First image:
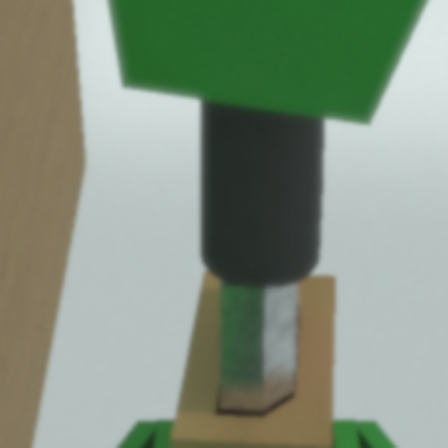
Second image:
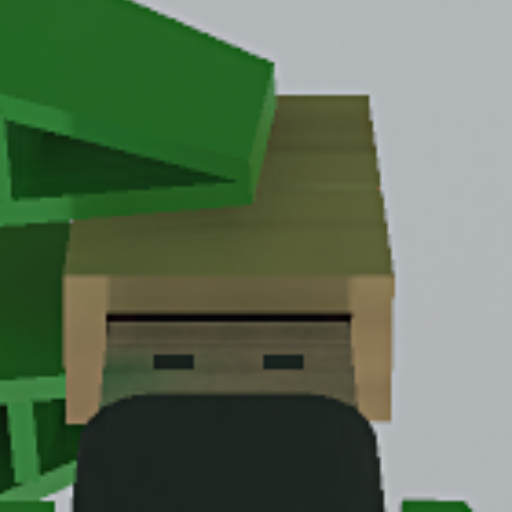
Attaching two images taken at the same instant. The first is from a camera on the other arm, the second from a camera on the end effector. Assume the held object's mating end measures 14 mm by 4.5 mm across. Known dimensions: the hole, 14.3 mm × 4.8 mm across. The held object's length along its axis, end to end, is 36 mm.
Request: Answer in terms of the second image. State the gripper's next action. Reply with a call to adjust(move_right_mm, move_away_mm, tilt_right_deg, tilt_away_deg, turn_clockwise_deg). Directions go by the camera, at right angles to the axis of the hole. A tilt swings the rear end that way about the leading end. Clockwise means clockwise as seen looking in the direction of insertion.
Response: adjust(0.0, -0.1, 0, 0, 0)
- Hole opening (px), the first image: (261, 349)
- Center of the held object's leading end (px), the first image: (263, 347)
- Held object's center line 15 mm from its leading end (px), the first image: (265, 140)
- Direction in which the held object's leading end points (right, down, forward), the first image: [-0.01, 0.97, 0.26]
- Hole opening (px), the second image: (228, 350)
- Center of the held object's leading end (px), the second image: (228, 353)
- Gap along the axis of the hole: 0.2 mm
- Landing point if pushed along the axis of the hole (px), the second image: (228, 352)
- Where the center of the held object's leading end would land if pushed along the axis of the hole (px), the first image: (263, 349)
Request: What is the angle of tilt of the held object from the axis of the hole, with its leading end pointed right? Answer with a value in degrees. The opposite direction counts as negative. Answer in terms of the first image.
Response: 0
